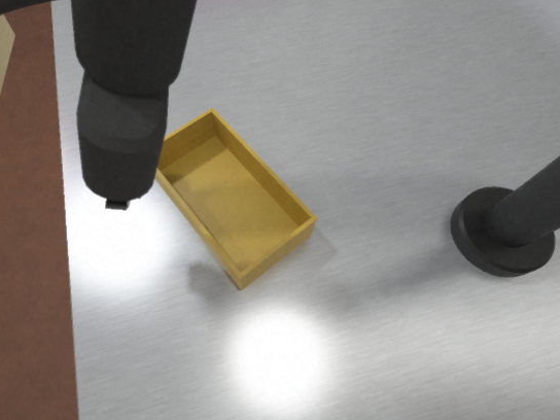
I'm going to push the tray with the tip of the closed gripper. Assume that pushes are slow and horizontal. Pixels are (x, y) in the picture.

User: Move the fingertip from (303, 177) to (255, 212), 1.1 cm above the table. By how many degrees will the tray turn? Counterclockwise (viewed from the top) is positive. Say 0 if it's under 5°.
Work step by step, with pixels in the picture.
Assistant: In the picture, it goes mostly left.
The center of mass is at (226, 197).
The push's line passes below the center of mass.
Pushing left, below the center of mass, turns it clockwise.
Answer: -21
